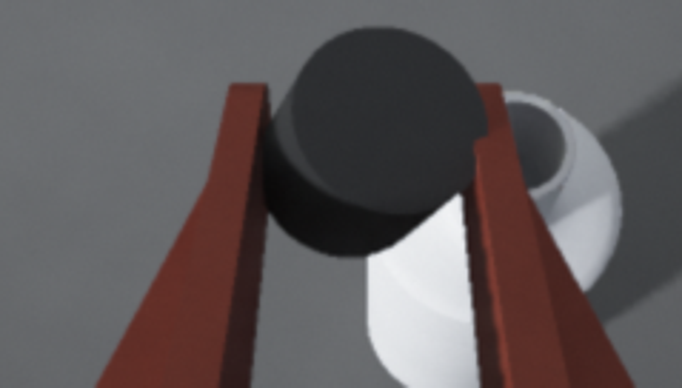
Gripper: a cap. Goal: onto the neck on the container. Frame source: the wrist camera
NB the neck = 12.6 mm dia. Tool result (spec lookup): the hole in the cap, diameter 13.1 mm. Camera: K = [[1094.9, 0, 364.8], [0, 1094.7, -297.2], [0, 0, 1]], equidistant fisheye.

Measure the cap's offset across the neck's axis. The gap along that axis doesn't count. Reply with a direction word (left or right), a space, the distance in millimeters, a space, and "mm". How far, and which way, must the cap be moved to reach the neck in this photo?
right 17 mm
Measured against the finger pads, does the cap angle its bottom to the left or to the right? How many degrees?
left, 16 degrees
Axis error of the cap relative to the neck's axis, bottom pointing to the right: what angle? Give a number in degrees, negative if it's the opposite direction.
-16
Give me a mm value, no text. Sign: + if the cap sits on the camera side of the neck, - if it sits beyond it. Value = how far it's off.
8
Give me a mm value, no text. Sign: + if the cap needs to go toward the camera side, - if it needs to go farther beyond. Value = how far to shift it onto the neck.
-8
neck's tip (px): (517, 145)
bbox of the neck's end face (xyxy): [456, 91, 576, 201]
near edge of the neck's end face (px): (510, 201)
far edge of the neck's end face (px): (523, 92)
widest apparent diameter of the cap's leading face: 179 px
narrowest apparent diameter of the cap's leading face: 160 px
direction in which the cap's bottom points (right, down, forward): [-0.28, 0.66, 0.70]
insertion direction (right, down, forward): [0.00, 0.70, 0.72]
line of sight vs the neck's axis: 22 degrees
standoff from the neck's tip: 6 mm
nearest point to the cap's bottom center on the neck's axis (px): (524, 125)
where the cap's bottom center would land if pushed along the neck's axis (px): (344, 192)
